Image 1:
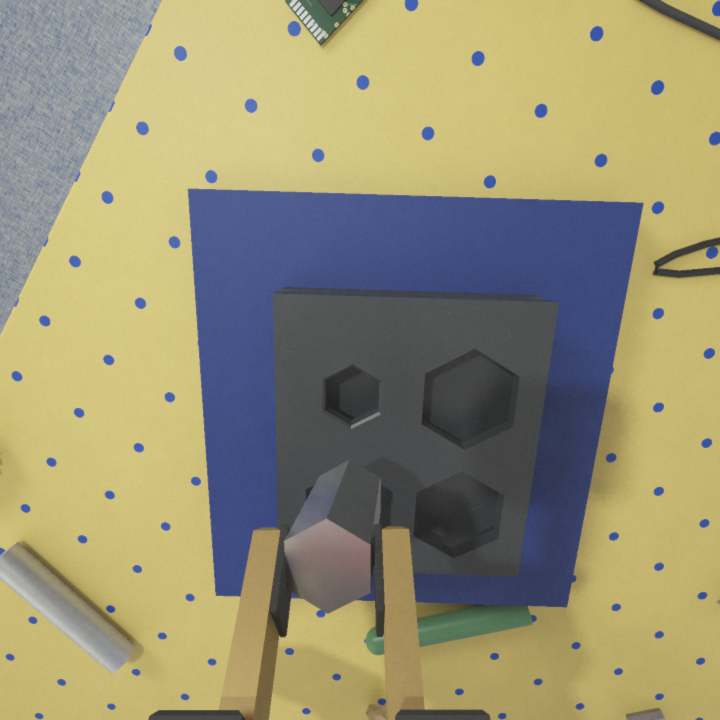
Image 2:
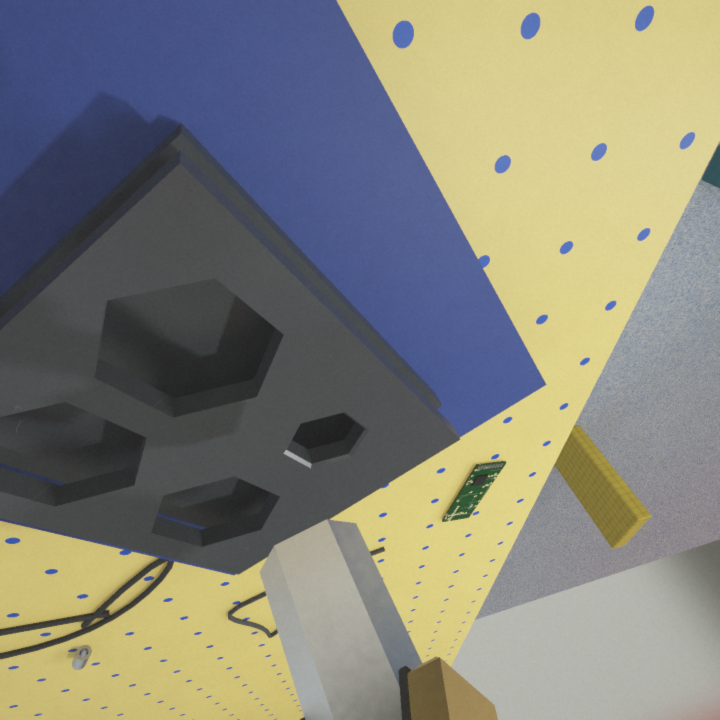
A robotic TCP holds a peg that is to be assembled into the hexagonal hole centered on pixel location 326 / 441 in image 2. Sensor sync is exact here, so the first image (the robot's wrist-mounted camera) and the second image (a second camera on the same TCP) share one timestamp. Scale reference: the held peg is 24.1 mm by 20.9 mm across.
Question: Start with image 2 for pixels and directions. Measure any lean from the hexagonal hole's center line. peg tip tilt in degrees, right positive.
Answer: -9.7
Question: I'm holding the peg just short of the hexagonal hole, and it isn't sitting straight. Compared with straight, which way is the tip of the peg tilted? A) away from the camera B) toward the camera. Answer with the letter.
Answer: B
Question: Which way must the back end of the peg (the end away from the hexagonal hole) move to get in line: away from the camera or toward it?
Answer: Toward it
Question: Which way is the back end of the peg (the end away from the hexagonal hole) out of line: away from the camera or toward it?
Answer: Away from the camera
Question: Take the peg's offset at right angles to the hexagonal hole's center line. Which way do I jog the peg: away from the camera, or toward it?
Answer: away
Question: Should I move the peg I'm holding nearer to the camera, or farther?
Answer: I should move it farther.
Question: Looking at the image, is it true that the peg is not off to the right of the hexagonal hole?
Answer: Yes
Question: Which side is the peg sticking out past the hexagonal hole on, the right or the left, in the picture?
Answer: left
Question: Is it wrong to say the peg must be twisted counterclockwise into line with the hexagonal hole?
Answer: Yes
